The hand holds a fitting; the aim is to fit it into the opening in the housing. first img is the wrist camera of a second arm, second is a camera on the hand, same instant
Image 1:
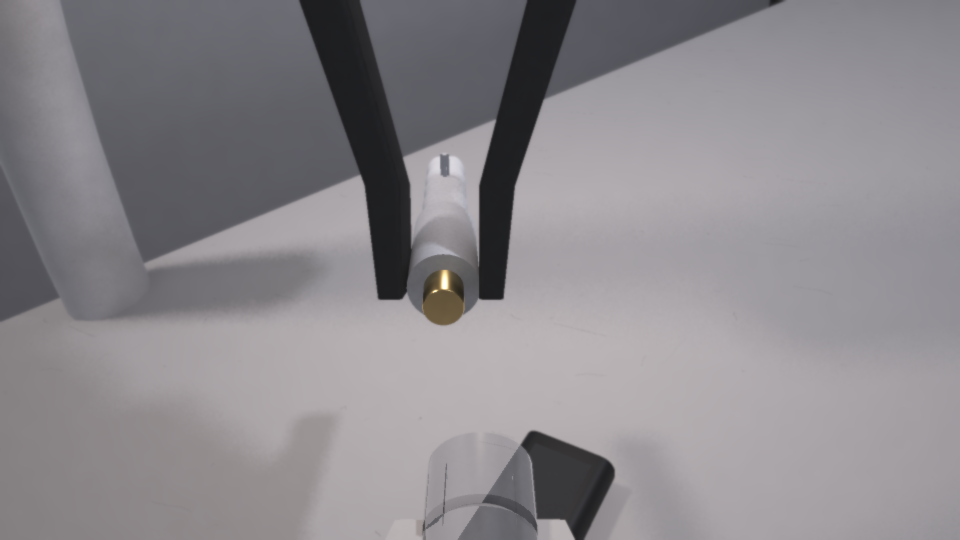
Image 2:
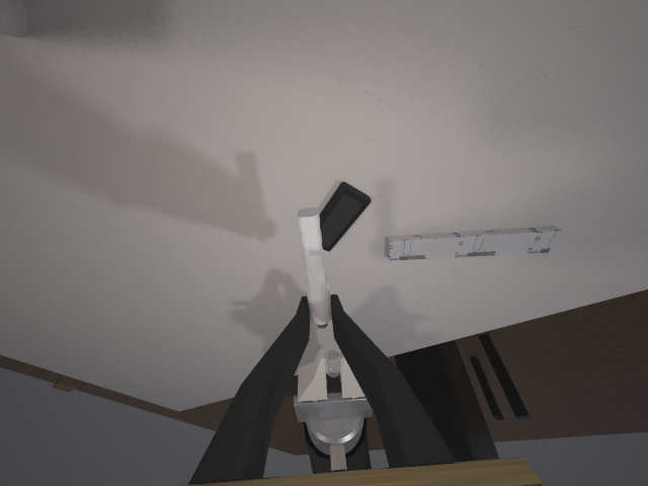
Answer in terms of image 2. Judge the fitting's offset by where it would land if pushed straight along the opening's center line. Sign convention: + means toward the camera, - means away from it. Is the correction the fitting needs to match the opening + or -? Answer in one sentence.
The correction is +.
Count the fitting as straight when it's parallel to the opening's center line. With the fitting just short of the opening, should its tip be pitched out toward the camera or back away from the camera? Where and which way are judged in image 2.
Back away from the camera
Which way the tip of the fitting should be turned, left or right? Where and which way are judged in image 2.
It should be turned to the left.
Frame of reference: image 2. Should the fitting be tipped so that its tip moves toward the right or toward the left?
Its tip should move toward the left.
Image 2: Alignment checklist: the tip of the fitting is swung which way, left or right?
right
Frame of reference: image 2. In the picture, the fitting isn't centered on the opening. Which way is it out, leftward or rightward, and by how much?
Leftward, 7 mm
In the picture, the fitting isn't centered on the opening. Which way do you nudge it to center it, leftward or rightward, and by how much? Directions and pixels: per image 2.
Rightward, 7 mm
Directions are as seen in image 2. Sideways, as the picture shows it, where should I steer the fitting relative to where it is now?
Further right
